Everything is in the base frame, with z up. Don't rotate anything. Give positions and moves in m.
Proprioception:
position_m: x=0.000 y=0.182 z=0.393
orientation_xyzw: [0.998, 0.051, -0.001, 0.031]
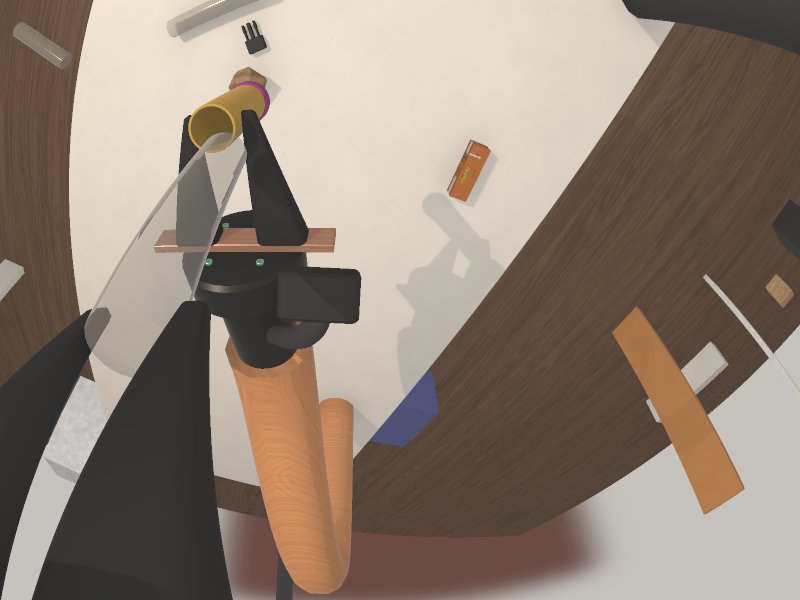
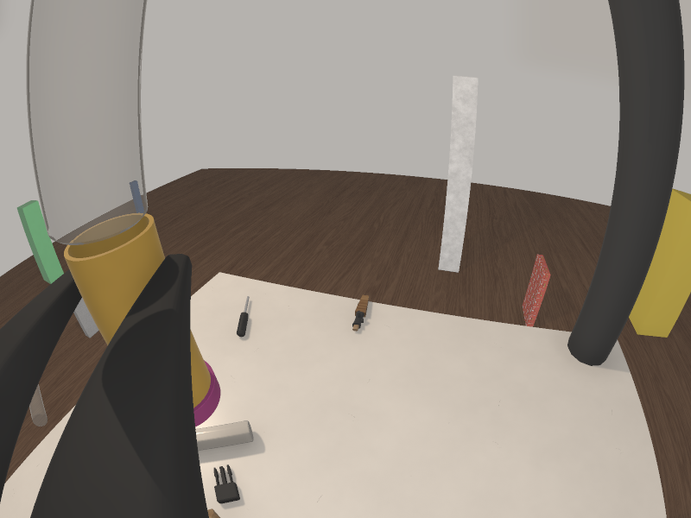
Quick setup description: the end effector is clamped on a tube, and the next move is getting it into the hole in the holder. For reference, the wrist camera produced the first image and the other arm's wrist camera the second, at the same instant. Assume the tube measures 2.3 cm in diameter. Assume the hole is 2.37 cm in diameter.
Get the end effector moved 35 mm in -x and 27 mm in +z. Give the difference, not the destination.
x=-0.035 y=0.000 z=0.027
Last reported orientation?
[0.998, 0.051, -0.001, 0.031]
